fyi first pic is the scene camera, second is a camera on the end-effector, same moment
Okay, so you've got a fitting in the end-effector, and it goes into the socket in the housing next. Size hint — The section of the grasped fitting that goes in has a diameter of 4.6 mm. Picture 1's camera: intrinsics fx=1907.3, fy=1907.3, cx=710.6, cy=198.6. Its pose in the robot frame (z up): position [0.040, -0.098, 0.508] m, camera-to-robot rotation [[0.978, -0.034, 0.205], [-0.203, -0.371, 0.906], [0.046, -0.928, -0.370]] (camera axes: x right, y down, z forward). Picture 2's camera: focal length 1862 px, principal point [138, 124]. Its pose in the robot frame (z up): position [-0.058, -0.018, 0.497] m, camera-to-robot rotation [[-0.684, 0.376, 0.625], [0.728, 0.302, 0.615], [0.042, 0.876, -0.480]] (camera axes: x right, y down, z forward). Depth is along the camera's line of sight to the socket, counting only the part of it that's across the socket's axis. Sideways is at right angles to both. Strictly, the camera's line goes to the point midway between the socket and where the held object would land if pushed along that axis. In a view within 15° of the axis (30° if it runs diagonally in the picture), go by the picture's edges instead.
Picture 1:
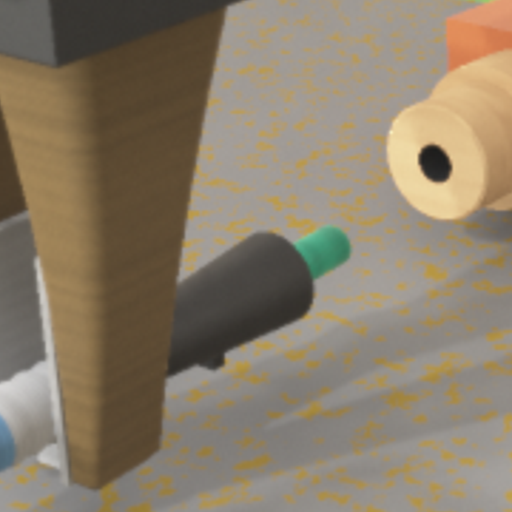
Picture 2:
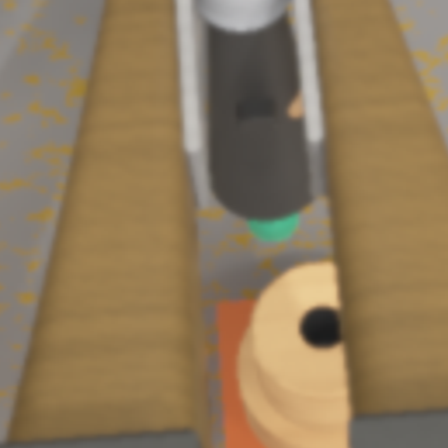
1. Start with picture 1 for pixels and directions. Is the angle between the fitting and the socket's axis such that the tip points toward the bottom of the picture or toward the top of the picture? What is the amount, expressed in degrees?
Up, 1°
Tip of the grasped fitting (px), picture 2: [273, 220]
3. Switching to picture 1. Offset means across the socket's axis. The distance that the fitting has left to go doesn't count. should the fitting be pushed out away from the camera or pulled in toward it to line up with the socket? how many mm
pushed out away from the camera, 2.4 mm
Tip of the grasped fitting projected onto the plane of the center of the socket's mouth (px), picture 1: [460, 180]
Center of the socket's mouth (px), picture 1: [435, 163]
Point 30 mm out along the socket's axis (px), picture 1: [267, 245]
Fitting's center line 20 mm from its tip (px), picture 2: [258, 110]
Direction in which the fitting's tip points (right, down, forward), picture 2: [0.12, 0.50, 0.86]
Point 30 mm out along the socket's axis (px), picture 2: [313, 198]
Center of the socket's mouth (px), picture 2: [323, 327]
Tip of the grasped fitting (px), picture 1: [335, 244]
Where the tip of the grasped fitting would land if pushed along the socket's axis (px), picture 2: [285, 318]
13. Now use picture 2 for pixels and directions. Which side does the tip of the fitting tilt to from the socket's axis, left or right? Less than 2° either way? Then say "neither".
neither
